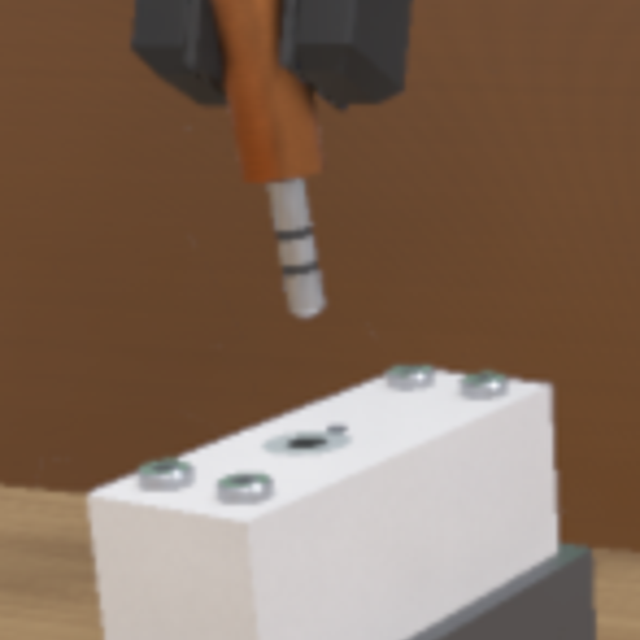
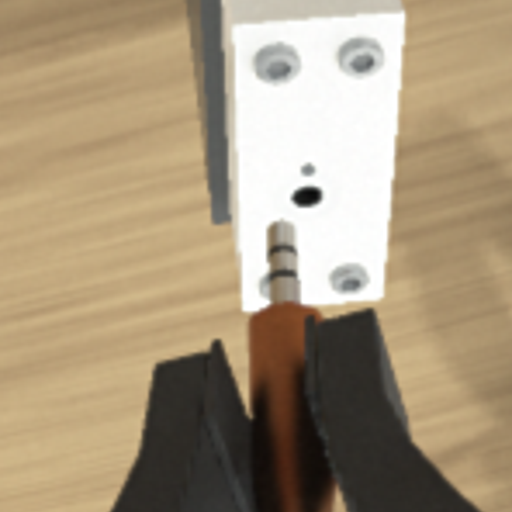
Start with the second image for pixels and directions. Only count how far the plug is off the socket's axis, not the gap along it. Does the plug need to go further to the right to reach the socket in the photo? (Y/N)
Y

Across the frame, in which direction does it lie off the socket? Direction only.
left

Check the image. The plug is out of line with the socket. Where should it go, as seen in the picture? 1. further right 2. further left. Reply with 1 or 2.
1

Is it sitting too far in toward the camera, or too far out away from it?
Too far in toward the camera

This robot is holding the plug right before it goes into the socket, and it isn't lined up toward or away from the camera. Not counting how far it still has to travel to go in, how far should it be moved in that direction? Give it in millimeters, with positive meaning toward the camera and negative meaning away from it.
-7.9 mm

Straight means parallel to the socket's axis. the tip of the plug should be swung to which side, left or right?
left
